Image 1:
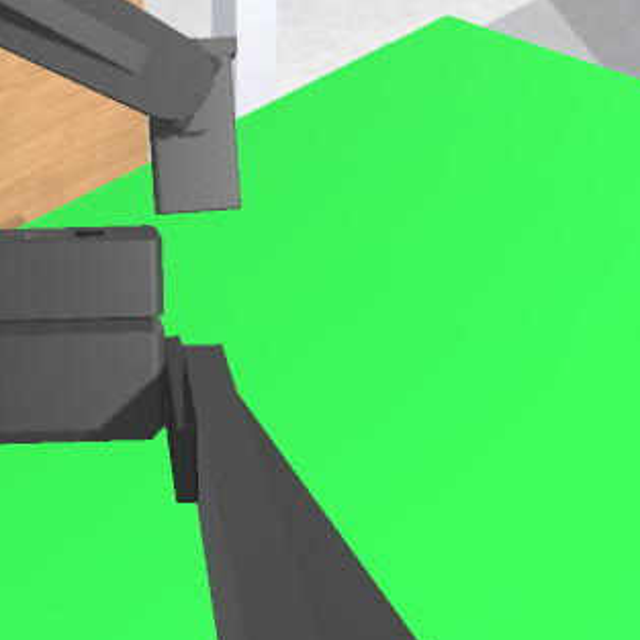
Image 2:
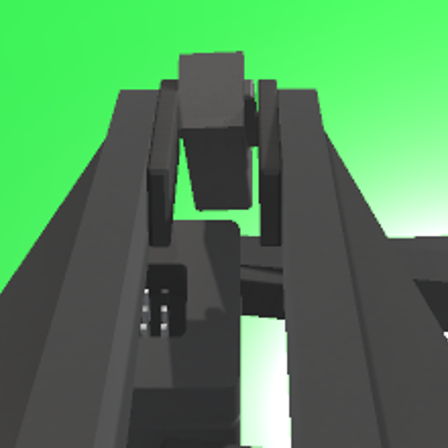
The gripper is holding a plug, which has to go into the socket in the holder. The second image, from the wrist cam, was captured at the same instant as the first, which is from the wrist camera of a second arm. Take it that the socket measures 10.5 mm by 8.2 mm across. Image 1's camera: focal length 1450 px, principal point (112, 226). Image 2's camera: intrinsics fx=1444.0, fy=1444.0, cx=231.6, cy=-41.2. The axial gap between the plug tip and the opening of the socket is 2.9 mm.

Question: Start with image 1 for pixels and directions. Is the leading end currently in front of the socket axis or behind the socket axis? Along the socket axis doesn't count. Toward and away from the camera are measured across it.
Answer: in front

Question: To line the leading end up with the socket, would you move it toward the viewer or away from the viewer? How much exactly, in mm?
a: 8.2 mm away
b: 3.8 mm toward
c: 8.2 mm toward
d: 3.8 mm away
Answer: a

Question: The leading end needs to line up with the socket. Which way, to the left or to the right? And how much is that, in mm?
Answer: left, 16.3 mm

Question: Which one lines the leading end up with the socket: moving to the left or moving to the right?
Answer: left

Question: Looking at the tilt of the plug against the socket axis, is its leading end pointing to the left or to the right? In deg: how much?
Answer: right, 3 degrees

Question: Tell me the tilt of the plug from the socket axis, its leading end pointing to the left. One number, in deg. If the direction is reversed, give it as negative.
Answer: -3

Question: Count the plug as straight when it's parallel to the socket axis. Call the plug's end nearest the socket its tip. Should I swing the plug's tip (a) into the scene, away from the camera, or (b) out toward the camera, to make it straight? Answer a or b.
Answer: a

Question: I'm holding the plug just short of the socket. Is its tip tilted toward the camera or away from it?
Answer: Toward the camera.
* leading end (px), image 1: (197, 212)
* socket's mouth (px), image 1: (62, 234)
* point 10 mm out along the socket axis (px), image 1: (59, 153)
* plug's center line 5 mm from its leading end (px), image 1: (194, 169)
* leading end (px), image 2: (223, 179)
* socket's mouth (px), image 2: (153, 299)
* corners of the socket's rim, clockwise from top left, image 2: (123, 263), (187, 263), (185, 337), (118, 337)
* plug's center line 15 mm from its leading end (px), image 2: (214, 112)
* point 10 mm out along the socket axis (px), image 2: (149, 255)
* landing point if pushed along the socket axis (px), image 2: (224, 192)
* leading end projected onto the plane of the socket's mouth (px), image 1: (198, 237)
